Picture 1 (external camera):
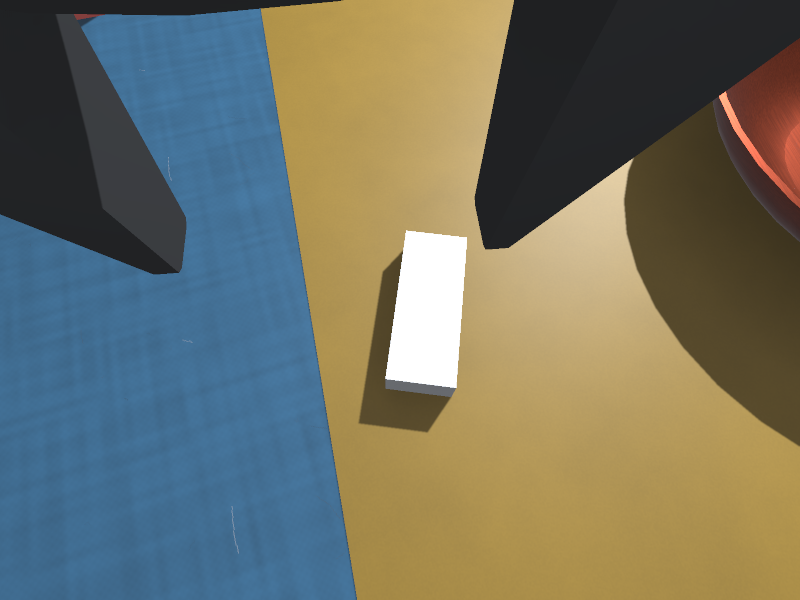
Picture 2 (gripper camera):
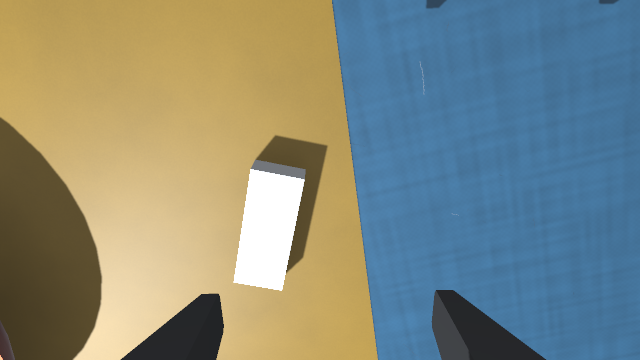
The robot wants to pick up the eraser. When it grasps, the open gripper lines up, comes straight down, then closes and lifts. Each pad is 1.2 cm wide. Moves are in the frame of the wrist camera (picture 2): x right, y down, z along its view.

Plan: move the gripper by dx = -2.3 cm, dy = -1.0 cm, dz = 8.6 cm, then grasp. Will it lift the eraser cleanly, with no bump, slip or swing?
Yes

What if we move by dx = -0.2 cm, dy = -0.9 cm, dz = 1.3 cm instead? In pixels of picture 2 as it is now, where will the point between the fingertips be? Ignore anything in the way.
(320, 264)

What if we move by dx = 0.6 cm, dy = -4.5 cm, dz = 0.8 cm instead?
(348, 145)

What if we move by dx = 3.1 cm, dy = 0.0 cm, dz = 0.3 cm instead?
(437, 305)
